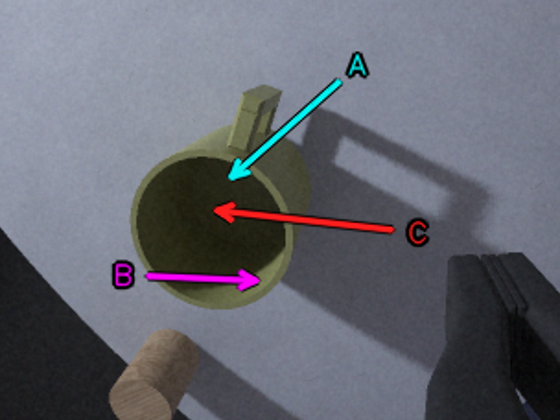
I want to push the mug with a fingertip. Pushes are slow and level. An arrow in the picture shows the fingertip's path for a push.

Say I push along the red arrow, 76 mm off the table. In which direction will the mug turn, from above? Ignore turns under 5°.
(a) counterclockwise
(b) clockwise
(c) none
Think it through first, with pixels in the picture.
The push goes from [391, 229] to [217, 210].
In the picture, it goes mostly left.
The center of mass is at [235, 194]. Projected to the push's height, it's at [219, 212].
The push's line passes through the center of mass.
Pushing left, through the center of mass, slides it with almost no turn.
Answer: c
